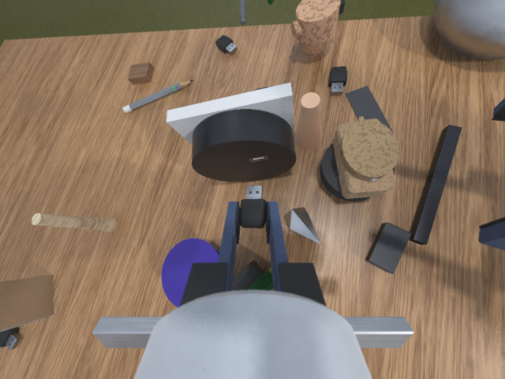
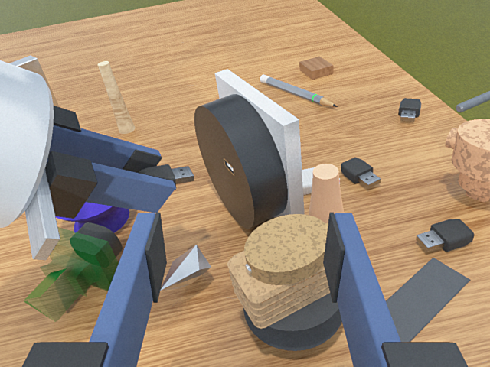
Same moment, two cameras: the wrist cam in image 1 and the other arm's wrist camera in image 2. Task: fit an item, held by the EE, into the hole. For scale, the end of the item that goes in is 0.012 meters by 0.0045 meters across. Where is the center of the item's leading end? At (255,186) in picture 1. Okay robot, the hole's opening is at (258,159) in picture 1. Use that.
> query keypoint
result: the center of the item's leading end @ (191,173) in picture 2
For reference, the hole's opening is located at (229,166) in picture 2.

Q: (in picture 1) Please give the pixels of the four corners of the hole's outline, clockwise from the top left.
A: (250,159), (265,156), (266,159), (251,161)

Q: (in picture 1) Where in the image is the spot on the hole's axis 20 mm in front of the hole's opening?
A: (260,182)

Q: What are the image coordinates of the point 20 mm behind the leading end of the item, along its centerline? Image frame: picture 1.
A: (253,211)

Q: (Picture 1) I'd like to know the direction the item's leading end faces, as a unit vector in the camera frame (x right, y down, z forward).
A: [0.07, -0.90, 0.42]

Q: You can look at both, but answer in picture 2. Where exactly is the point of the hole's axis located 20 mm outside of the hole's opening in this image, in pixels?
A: (200,178)

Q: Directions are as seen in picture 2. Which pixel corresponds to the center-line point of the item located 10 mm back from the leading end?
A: (175,176)

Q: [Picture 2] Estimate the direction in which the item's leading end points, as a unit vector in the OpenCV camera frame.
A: [0.93, -0.19, 0.33]

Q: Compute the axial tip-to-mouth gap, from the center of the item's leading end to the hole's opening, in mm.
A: 24.0

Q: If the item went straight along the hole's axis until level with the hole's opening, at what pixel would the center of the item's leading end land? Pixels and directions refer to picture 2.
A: (225,159)

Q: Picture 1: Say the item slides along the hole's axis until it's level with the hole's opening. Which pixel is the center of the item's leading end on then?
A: (253,158)

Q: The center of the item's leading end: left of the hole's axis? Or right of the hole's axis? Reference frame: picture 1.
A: Left

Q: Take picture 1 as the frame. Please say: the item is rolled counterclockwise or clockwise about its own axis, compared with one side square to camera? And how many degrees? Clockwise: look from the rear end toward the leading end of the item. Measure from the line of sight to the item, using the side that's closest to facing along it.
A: Can't tell exactly from this view: somewhere between 10.0° clockwise and 21.0° counterclockwise. A closer look or another angle would help.

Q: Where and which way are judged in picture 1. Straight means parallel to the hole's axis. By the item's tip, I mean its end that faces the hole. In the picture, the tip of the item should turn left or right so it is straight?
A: left

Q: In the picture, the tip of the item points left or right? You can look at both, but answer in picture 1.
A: right

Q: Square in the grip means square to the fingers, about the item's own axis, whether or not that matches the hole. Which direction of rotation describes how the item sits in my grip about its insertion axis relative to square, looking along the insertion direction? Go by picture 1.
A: Counterclockwise

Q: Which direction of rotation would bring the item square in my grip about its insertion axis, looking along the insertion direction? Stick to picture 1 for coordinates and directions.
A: Clockwise

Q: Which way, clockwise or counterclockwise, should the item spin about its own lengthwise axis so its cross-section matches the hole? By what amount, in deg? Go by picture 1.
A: 0.8° clockwise

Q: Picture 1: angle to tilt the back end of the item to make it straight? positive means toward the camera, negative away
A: -9.3°

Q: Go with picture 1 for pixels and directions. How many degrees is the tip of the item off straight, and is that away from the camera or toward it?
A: 9.3°, away from the camera

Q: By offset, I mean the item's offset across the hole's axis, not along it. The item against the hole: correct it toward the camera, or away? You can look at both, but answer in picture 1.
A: away

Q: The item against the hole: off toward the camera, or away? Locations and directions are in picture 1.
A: toward the camera

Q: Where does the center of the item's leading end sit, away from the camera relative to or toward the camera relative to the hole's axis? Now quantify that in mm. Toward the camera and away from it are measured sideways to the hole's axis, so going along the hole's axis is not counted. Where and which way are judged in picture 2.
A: 0.7 mm away
